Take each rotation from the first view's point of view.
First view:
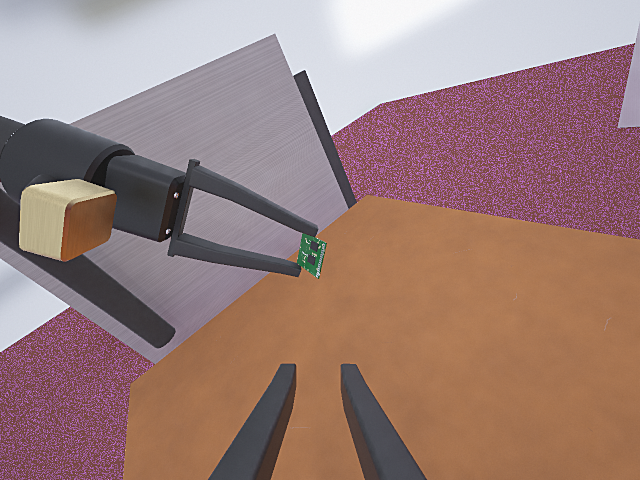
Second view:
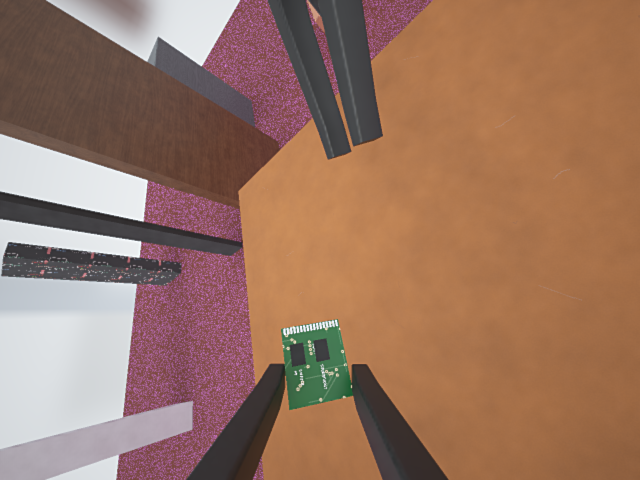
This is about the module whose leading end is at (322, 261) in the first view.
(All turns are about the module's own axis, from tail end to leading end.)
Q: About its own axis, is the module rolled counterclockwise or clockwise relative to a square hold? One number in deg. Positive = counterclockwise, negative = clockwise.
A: 5
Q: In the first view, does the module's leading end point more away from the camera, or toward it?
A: toward
